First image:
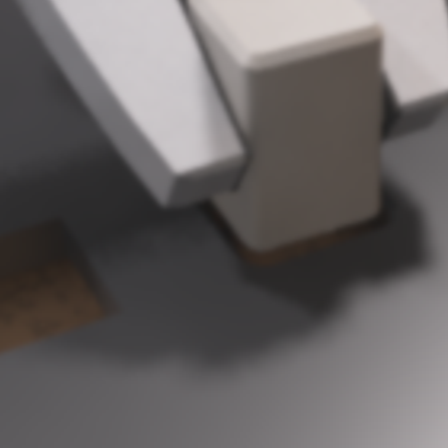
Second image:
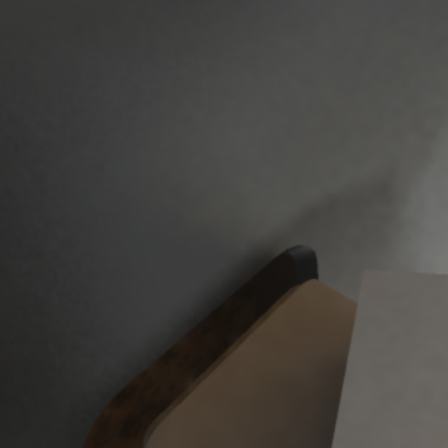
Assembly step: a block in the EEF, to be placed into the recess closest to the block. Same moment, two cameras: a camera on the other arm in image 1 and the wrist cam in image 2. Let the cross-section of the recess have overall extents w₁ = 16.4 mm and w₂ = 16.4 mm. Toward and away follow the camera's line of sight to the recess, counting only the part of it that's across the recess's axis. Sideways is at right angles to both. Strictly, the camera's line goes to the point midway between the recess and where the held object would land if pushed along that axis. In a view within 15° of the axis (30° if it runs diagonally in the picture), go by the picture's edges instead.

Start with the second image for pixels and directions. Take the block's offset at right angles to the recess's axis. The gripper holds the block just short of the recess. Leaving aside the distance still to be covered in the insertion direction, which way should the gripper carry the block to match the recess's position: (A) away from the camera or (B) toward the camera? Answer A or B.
B
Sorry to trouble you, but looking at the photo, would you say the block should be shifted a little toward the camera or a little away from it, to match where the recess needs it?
toward
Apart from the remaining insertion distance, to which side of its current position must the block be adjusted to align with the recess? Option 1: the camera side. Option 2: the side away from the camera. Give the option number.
1
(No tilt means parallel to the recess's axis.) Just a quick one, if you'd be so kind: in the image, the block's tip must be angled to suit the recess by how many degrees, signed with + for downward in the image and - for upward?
-3°
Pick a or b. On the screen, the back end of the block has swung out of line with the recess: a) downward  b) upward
b
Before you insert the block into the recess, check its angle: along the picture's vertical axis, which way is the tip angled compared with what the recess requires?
Down
